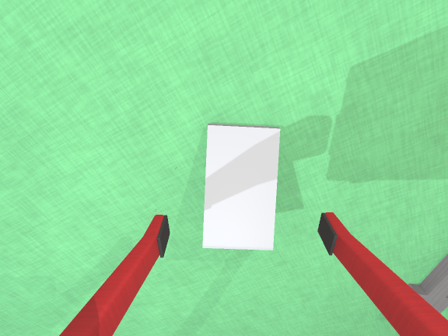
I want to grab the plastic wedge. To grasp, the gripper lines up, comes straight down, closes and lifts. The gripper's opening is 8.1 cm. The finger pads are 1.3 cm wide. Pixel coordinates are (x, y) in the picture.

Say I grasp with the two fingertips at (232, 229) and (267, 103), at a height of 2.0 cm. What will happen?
A finger hits the plastic wedge on the way in.
